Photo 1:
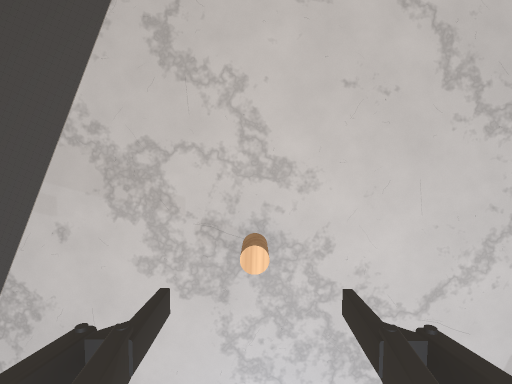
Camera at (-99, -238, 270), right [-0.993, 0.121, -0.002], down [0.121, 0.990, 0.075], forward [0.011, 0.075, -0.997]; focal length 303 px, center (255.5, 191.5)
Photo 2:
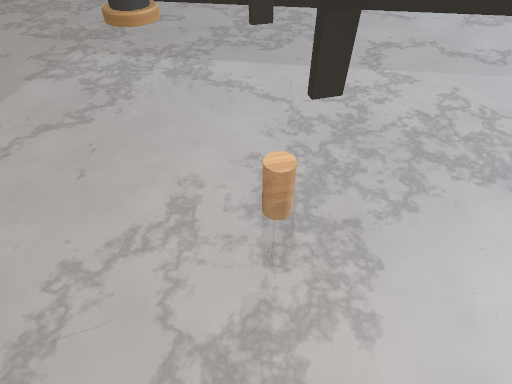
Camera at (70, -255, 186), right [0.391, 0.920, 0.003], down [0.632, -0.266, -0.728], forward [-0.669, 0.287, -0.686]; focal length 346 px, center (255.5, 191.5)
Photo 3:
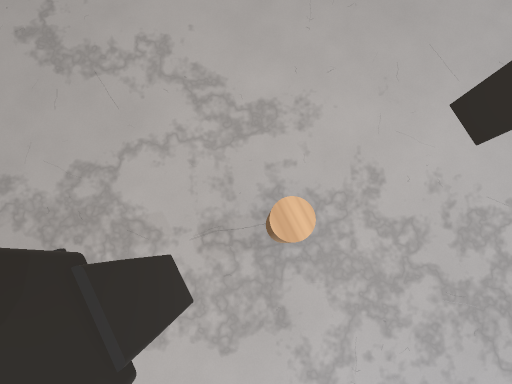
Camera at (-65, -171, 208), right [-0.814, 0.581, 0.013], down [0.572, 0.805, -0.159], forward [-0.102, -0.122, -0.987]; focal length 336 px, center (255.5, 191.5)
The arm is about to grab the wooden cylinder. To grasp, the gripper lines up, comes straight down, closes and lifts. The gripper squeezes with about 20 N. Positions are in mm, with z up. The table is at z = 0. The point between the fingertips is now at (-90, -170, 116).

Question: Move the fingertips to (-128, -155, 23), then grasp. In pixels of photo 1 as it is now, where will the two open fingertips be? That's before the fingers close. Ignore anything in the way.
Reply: (249, 263) and (357, 264)

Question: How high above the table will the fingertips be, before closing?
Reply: 23 mm

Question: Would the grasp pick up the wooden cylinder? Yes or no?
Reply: No

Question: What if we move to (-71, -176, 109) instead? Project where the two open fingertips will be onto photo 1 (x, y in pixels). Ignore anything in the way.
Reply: (138, 287) and (303, 288)

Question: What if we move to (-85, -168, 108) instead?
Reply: (165, 298) and (329, 299)
